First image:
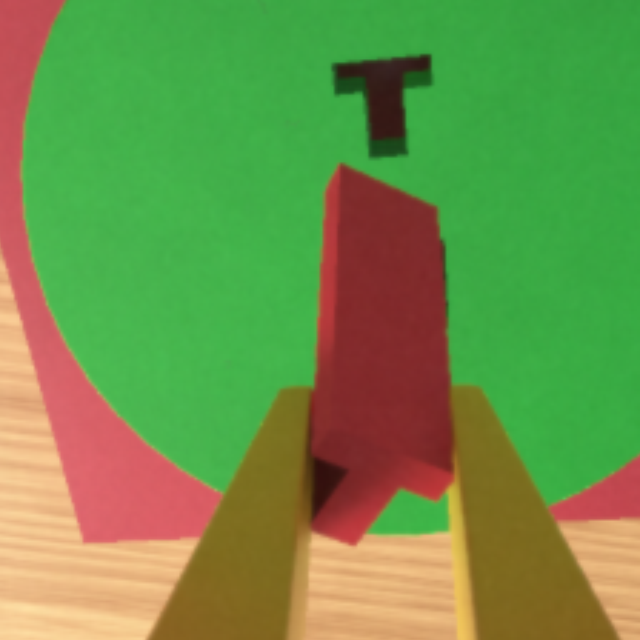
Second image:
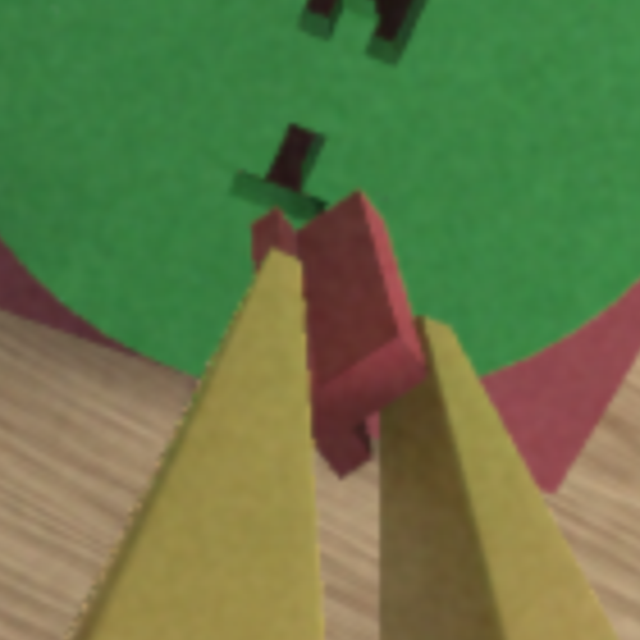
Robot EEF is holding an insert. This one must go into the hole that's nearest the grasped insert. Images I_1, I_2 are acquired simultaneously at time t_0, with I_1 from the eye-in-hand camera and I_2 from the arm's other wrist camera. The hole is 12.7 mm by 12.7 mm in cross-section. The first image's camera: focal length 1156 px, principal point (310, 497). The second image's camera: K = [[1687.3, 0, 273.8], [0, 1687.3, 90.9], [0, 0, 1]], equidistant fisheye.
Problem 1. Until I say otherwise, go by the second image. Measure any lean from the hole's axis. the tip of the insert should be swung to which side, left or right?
right
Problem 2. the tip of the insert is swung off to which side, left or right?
left
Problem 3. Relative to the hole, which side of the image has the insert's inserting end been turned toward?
Left
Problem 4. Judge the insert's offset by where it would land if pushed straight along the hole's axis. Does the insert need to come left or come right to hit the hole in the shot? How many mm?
Left, 4 mm
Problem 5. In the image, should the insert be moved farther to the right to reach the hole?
No
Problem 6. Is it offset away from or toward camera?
Toward
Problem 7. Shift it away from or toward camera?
Away
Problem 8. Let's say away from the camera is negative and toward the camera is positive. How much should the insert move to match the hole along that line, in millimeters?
-5 mm
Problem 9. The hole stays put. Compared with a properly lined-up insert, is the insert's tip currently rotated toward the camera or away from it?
The tip is rotated 10° away from the camera.
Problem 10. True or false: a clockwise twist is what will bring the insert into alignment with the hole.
False
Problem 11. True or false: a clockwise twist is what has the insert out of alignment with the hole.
True
